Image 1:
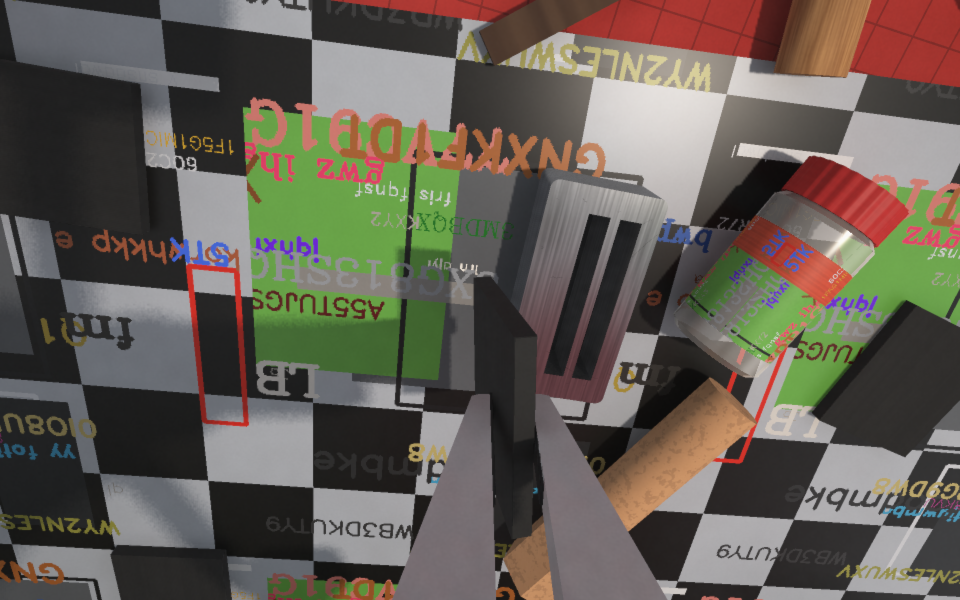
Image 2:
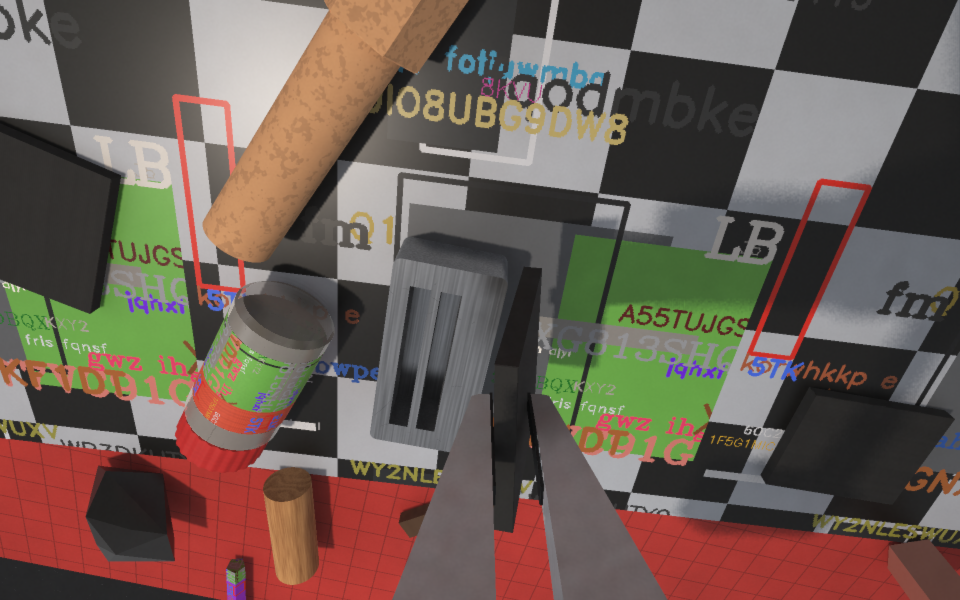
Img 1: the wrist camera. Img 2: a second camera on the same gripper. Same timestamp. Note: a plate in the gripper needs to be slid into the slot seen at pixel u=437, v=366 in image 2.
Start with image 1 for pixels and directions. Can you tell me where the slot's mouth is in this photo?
[575, 300]
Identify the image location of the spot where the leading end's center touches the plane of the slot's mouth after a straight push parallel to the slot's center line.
[481, 344]
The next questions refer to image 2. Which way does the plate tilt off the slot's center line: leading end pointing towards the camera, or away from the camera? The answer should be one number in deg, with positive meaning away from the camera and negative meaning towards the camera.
-5
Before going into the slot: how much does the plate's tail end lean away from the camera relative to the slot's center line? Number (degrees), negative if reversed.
5
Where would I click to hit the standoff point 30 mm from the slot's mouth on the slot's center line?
[426, 424]
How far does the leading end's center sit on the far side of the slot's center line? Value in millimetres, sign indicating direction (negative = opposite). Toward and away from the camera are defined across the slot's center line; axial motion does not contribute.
-17
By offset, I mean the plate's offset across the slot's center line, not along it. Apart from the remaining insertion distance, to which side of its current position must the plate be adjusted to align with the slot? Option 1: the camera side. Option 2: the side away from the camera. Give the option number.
2
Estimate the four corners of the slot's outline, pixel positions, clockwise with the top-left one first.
[440, 292], [462, 296], [434, 431], [415, 428]
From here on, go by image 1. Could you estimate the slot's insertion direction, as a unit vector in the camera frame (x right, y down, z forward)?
[-0.04, -0.40, 0.92]
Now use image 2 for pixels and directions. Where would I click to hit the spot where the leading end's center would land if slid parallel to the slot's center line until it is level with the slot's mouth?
[527, 328]
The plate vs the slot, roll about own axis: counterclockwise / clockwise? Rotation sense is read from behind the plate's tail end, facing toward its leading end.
Counterclockwise
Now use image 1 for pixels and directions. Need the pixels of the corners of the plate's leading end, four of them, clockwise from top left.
[473, 277], [490, 276], [490, 434], [475, 436]
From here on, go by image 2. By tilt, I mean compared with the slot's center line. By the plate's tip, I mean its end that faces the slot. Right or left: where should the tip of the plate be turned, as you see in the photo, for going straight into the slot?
left
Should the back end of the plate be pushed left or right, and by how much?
Right, 10°
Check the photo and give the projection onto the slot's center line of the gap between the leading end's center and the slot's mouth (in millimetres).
11
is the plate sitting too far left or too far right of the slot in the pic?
too far right
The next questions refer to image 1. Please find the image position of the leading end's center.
[482, 360]
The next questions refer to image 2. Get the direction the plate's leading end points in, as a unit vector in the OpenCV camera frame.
[0.20, -0.50, 0.84]
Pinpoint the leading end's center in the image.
[529, 346]
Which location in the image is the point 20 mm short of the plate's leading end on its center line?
[520, 387]
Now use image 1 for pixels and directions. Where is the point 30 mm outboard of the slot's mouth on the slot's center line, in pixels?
[597, 344]
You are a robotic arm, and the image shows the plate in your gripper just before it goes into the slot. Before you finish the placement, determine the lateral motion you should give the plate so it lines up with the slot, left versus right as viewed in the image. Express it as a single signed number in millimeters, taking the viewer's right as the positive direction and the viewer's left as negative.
+33 mm
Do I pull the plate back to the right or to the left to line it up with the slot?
right
